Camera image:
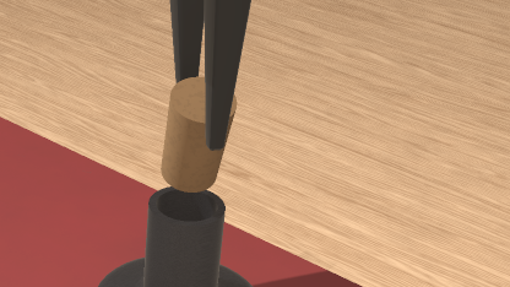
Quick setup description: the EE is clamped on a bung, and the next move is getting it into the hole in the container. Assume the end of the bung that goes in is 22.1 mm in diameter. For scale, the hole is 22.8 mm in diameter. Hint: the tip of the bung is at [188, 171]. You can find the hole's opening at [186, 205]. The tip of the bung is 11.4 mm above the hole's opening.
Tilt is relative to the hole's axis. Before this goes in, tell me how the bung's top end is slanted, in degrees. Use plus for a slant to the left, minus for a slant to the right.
-5°
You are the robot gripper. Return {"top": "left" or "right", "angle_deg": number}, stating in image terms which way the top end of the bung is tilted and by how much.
{"top": "right", "angle_deg": 5}
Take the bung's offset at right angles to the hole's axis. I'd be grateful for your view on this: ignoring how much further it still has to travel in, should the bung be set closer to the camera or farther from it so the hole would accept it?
closer
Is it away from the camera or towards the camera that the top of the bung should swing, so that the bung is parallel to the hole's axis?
Away
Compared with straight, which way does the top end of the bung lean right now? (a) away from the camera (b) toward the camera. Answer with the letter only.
b
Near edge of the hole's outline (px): [185, 221]
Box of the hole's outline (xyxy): [156, 189, 217, 221]
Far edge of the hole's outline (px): [188, 189]
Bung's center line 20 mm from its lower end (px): [196, 133]
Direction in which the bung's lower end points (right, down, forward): [-0.07, 0.70, 0.71]
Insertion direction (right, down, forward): [-0.03, 0.88, 0.47]
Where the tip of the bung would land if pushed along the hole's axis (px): [186, 197]
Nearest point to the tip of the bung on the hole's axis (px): [189, 178]
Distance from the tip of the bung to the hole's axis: 5.2 mm
